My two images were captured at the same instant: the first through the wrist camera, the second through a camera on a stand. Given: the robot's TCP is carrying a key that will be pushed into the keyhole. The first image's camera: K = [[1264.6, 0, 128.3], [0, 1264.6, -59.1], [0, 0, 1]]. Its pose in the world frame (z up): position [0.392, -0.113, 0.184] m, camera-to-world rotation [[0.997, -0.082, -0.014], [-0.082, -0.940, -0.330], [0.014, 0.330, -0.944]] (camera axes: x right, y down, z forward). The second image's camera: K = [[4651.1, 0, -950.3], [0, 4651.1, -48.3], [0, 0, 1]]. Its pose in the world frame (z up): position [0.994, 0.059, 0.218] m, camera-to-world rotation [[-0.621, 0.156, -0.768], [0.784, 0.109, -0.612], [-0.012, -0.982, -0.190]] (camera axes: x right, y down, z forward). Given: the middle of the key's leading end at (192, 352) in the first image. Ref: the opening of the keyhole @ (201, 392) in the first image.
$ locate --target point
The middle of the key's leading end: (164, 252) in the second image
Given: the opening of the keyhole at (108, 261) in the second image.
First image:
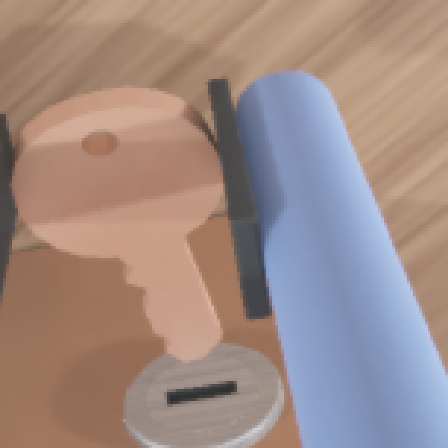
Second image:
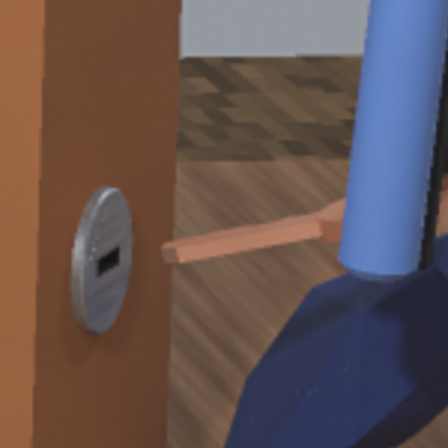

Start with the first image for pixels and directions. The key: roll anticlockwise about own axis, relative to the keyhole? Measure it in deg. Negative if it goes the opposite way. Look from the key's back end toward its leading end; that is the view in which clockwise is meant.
0
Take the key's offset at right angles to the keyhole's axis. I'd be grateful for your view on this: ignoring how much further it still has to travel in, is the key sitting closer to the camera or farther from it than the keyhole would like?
closer
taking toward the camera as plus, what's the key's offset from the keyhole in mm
+2.5 mm
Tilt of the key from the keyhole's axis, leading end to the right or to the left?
Right
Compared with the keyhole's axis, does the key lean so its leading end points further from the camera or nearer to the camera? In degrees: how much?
Further, 16°
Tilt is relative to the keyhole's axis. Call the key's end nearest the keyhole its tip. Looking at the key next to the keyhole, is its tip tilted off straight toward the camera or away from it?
Its tip is tilted off away from the camera.
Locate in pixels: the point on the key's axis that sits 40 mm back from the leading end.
(102, 141)
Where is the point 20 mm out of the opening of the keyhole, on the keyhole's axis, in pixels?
(174, 265)
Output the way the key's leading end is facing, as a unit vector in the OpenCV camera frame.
[0.28, 0.77, 0.58]
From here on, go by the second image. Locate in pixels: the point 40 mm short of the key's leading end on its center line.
(445, 199)
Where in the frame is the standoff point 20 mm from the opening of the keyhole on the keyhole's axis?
(245, 279)
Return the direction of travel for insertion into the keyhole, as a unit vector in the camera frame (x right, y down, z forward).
[-0.85, -0.09, 0.52]
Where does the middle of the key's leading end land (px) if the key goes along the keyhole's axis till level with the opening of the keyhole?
(108, 245)
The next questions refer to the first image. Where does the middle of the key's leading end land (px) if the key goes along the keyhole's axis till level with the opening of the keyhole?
(203, 405)
